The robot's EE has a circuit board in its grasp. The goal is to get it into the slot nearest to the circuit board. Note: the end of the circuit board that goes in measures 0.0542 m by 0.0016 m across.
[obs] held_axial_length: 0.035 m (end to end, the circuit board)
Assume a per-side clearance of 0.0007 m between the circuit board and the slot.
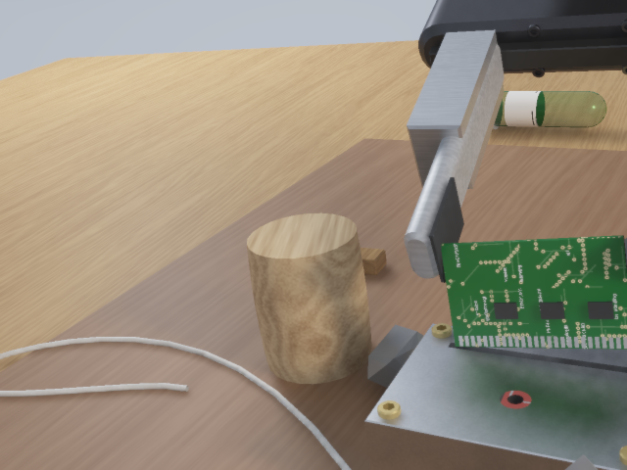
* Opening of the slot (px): (534, 357)
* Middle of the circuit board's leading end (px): (540, 347)
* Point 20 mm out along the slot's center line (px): (533, 300)
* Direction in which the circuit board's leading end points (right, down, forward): [0.18, 0.96, 0.24]
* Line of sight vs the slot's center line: 58°
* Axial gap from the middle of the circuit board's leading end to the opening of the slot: 3.2 mm
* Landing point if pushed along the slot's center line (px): (540, 356)
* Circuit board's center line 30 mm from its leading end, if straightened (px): (538, 260)
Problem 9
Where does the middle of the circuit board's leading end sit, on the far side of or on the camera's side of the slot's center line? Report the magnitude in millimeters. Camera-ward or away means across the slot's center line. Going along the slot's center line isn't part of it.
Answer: Far side, 0.5 mm
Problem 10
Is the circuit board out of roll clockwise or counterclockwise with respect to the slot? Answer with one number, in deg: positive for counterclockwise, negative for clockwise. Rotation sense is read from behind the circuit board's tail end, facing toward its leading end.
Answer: 3
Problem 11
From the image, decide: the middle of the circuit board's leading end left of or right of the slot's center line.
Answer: Right
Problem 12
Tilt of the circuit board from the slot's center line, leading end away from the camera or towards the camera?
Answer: Towards
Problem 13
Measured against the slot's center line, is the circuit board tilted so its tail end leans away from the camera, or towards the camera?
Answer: Away
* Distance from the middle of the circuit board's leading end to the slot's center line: 1.8 mm
